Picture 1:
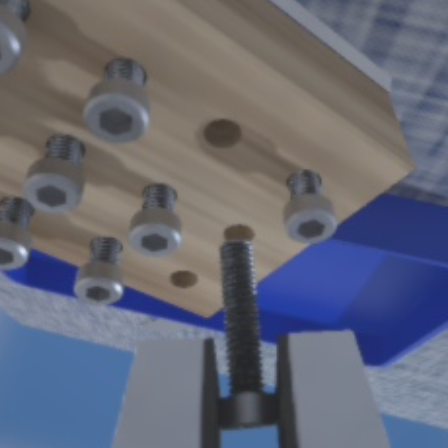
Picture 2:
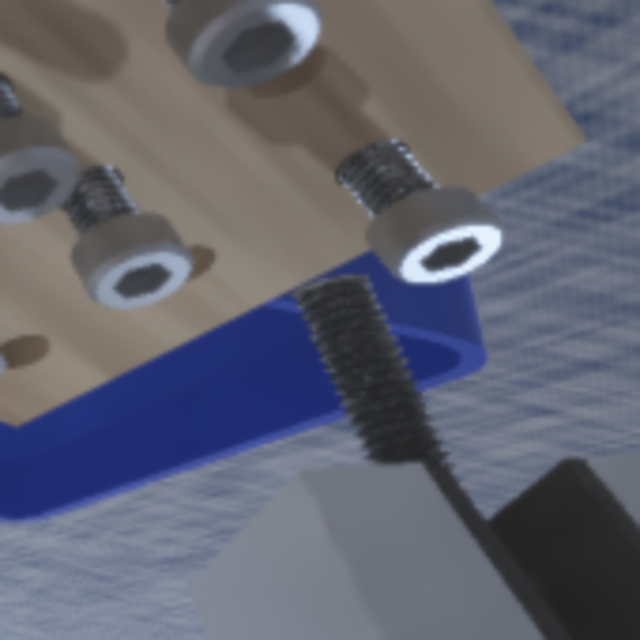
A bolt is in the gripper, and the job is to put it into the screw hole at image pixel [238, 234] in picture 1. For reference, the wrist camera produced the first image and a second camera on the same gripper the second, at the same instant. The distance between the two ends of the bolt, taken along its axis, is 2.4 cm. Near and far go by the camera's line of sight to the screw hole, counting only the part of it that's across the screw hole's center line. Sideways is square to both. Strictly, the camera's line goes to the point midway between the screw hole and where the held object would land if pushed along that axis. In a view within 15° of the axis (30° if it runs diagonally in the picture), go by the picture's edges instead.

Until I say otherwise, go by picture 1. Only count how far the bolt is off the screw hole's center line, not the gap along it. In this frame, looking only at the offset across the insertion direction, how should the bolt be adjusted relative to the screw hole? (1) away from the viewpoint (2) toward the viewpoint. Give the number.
1
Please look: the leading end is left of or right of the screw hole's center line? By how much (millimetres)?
0.6 mm left
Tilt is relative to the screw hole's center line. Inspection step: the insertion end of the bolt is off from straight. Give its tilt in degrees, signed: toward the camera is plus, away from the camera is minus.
20°
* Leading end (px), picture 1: (235, 244)
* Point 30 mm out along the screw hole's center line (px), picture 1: (244, 408)
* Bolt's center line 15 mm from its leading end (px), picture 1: (244, 354)
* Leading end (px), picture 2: (329, 284)
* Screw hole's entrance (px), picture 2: (182, 265)
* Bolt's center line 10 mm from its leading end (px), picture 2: (390, 421)
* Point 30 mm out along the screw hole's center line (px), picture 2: (394, 600)
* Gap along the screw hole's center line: 12.2 mm
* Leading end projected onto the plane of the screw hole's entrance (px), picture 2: (240, 166)
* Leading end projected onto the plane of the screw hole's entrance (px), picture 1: (233, 183)
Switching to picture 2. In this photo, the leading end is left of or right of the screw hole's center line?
Right
